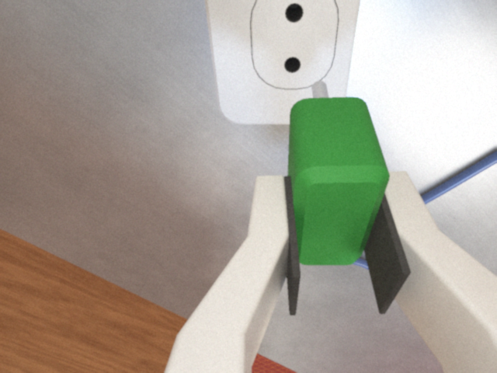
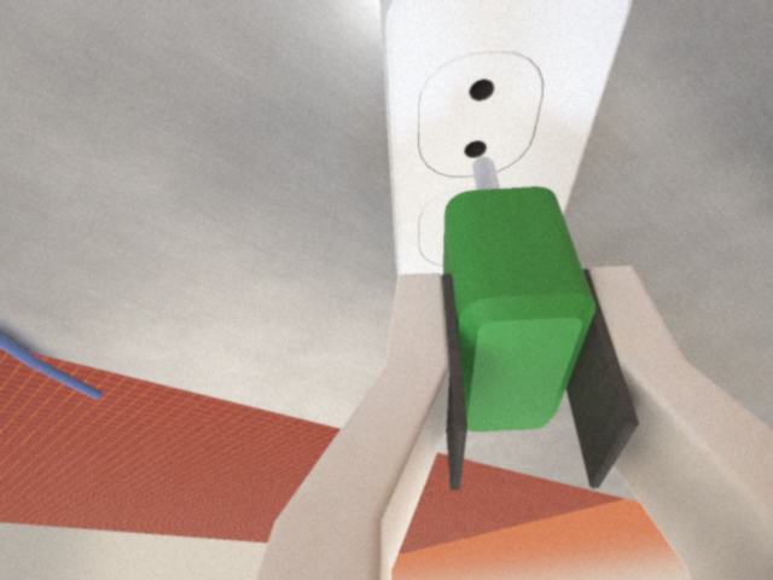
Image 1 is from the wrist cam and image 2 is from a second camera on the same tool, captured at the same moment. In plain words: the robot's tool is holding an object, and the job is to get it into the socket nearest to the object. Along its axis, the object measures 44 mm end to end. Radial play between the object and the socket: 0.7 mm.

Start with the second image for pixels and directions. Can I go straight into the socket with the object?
No. Swing the object's tail end 7° farther from the camera, pivoting on its tip. Shift the object 4 mm right and 11 mm farther from the camera. Then guide it straight in.
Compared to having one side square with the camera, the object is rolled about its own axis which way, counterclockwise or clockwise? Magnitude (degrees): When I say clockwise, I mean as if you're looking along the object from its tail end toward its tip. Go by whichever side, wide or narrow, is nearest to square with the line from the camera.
Clockwise, 13°
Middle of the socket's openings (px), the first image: (293, 40)
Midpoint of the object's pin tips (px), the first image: (316, 112)
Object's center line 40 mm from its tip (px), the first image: (332, 216)
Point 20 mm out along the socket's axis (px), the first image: (294, 61)
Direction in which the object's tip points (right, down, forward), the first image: [0.03, -0.75, 0.66]
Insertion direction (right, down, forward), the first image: [0.08, -0.67, 0.74]
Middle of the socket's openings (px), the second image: (478, 121)
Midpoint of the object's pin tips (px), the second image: (479, 201)
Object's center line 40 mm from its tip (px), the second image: (512, 361)
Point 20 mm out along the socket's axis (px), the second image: (492, 174)
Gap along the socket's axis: 37 mm
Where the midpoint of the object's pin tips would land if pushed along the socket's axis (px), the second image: (454, 93)
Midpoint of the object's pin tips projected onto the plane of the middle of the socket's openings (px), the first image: (310, 64)
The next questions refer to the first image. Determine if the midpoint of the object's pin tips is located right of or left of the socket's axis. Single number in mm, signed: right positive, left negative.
6
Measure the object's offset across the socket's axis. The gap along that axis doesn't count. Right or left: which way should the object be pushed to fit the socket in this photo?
It should be pushed to the left.
